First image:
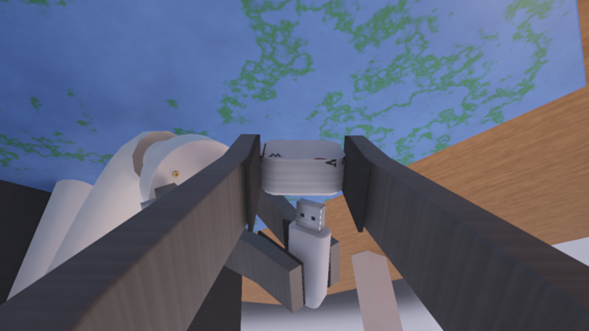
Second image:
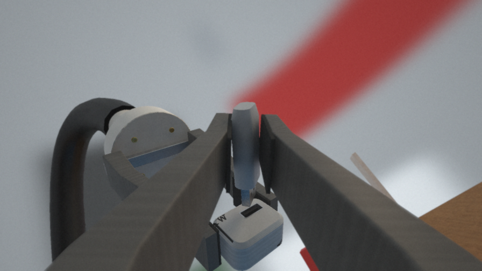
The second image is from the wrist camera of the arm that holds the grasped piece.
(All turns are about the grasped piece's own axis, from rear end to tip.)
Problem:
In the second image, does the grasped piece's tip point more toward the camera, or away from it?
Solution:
Away

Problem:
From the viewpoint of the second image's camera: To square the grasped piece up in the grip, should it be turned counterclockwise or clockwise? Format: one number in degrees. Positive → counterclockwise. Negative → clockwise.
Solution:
19

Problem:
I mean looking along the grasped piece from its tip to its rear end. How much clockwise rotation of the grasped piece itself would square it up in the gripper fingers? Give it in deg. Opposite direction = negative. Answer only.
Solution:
19

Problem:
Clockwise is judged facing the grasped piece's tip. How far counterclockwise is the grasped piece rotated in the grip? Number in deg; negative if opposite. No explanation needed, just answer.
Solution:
19
